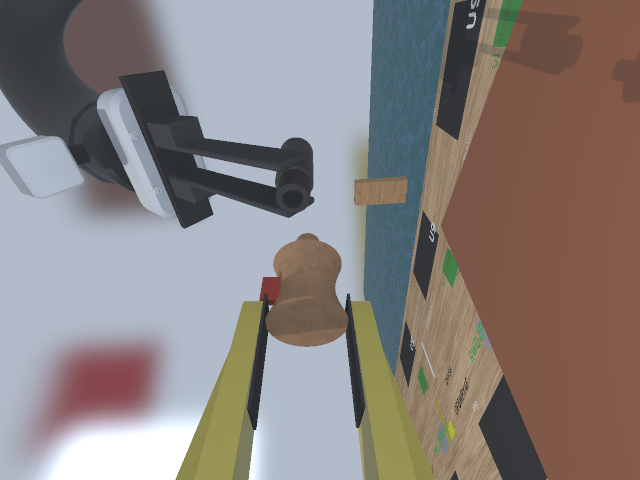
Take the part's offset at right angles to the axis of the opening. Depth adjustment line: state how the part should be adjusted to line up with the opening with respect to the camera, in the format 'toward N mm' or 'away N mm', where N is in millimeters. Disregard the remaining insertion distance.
toward 1 mm
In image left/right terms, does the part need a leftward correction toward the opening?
Yes
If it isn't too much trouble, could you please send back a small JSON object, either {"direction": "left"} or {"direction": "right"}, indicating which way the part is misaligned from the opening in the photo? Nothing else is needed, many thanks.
{"direction": "right"}
